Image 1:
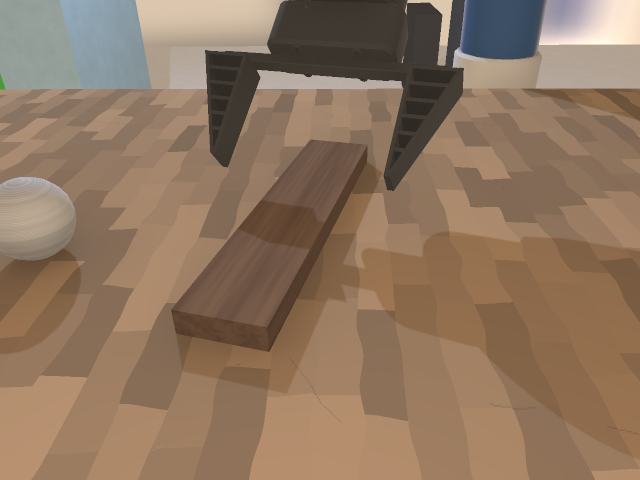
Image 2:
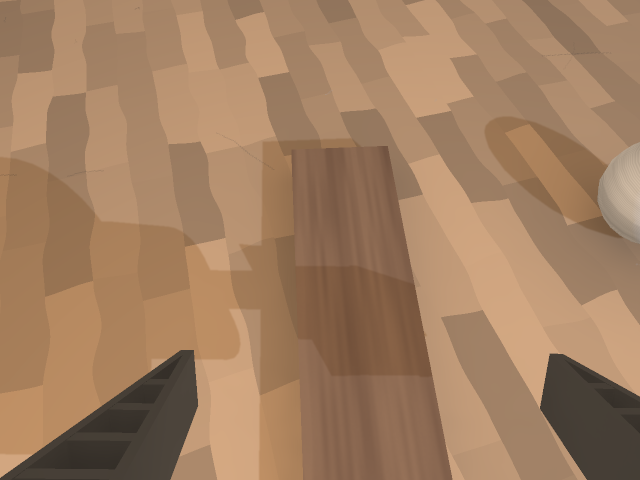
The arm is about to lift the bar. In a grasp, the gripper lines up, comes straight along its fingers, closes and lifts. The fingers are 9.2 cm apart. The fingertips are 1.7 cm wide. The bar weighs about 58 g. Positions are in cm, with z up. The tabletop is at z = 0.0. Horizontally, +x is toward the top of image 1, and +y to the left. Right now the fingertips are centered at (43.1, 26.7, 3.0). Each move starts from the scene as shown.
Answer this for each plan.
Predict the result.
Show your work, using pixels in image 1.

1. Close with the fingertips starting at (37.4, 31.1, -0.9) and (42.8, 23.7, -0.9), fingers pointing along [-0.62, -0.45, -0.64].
Open fingertips: (202, 298) and (354, 236)
Their height above the table: -0.9 cm
Way in: a finger hits the bar at (314, 180).
Answer: A finger hits the bar on the way in.

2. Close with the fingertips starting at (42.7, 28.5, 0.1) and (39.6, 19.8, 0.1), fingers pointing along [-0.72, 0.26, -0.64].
Open fingertips: (268, 224) and (437, 253)
Their height above the table: 0.1 cm
Way in: a finger hits the bar at (286, 184).
Answer: A finger hits the bar on the way in.
